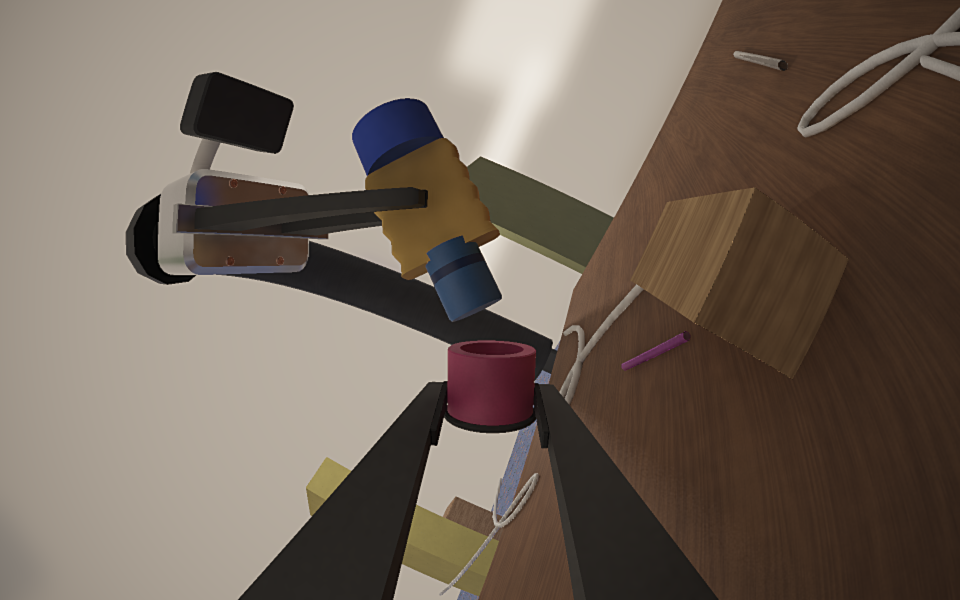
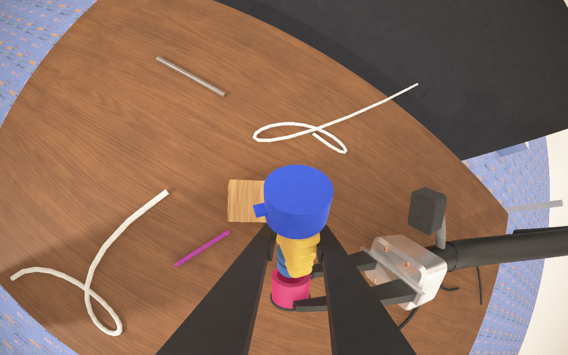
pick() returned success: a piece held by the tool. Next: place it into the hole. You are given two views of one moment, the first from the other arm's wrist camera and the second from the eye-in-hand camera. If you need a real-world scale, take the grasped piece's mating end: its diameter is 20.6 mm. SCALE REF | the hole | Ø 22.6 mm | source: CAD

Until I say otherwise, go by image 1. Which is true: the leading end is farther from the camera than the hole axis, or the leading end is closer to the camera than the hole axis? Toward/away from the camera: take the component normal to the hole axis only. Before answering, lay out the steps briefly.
Image 1: leading end at (477, 310), hole at (491, 348)
Image 2: leading end at (291, 265), hole at (291, 274)
Let g be the gap along the axis, d the offset away from image 1's camera, and s the offset to the right in image 1
s ≈ -5.6 mm
In image 1 it looks 13.3 mm out along the axis: 0.98 g + 0.2 d = 13.3
In image 2 it looks -0.2 mm across the axis (right is positive): -0.91 d - 0.41 s = -0.2
Solving: g = 13.0 mm, d = 2.7 mm
Answer: Farther

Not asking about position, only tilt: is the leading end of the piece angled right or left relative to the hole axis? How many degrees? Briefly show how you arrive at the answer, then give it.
Leading end at (477, 310)
50 mm back along its center line: (421, 190)
If it were straight, that would be at (479, 170)
The difference has a component of 60.1 px left
At about 2.71 px/mm, that's 60.1 / 2.71 = 22.2 mm
Its rear end leans asin(22.2 / 50) = 26° that way, so its leading end points right
Answer: Right, 26°

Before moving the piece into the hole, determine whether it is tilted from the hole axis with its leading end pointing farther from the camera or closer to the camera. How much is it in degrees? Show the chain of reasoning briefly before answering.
If it were straight, the piece would be seen about 84° from end-on
It's seen about 95° from end-on
Its rear end leans 95 - 84 = 11° farther from the camera, so its leading end points closer to the camera
Answer: Closer, 11°

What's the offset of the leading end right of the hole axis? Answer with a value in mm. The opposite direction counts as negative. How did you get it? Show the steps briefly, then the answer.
Leading end at (477, 310), hole at (491, 348)
Gap along the axis ≈ 13.1 mm
Pushed straight in, it lands at (476, 346)
Its miss has a component of 15.7 px left
Scale that way ≈ 2.81 px/mm
Offset = 15.7 / 2.81 = 5.6 mm
Answer: -5.6
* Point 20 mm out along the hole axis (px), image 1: (493, 291)
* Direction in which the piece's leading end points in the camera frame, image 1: [0.42, 0.90, -0.09]
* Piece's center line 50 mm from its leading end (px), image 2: (295, 227)
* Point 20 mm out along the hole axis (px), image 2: (291, 253)
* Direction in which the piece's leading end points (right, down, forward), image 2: [-0.01, 0.72, 0.69]
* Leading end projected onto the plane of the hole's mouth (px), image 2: (290, 279)

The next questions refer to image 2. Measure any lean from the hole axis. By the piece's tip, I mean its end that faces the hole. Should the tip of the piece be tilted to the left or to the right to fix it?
The tip should be tilted to the right.

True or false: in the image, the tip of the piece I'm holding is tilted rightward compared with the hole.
False
